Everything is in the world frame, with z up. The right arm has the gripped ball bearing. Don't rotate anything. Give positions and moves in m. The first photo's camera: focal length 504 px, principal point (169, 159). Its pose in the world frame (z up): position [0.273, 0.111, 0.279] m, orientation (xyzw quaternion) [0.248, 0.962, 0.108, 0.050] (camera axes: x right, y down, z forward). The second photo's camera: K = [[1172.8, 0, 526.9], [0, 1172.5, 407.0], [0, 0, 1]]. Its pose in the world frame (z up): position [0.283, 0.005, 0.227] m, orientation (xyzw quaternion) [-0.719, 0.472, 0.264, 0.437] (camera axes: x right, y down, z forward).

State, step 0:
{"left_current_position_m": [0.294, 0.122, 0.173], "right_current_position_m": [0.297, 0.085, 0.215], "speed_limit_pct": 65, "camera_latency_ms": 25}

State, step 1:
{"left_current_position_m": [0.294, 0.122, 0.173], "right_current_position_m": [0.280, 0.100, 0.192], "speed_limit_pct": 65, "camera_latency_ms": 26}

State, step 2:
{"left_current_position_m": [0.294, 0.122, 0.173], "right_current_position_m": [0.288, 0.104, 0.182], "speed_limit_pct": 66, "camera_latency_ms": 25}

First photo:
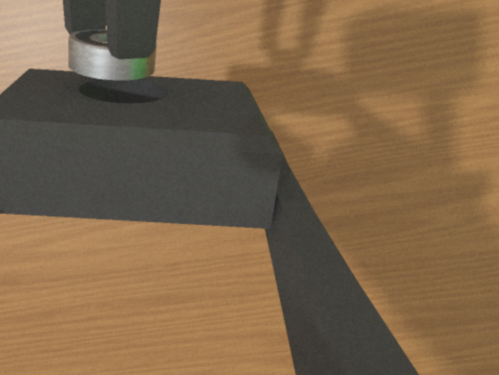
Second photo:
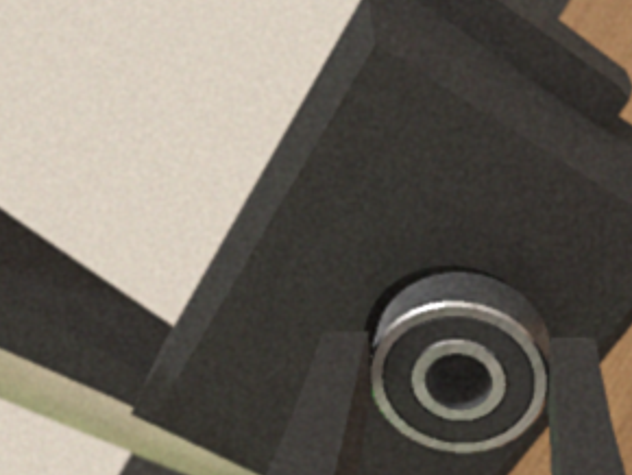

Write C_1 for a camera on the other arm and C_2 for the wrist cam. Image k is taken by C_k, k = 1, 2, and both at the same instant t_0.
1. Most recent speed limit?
66%

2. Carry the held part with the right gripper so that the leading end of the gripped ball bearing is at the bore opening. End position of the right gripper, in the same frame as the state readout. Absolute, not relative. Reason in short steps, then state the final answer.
Now at [0.288, 0.104, 0.182]
Move by [0.000, 0.005, -0.001]
x: 0.288 + 0.000 = 0.288
y: 0.104 + 0.005 = 0.109
z: 0.182 - 0.001 = 0.181
Final answer: [0.288, 0.109, 0.181]
